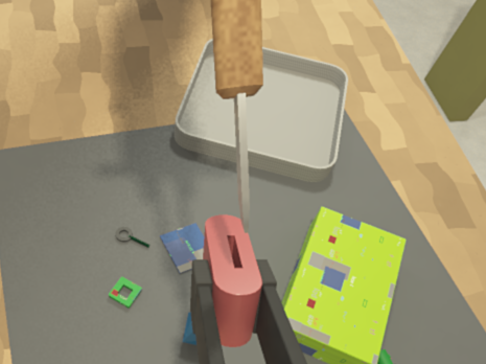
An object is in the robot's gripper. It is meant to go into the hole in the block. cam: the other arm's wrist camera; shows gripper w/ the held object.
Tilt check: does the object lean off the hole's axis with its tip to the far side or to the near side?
Near side

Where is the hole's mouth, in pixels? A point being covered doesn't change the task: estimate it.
(234, 250)

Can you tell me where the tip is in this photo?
(244, 227)

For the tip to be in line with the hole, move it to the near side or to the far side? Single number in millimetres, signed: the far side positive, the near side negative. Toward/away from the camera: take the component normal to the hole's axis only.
18.6

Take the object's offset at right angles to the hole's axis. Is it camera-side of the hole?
Yes.

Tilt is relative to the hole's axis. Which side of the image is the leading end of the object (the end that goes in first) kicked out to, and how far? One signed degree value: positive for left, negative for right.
-10°

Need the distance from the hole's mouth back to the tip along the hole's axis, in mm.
22.2 mm

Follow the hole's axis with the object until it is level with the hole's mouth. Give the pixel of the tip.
(236, 282)

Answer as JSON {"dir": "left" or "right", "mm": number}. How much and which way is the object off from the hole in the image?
{"dir": "right", "mm": 2.3}

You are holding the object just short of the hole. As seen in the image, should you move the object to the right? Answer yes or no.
No

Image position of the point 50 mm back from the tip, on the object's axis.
(237, 50)
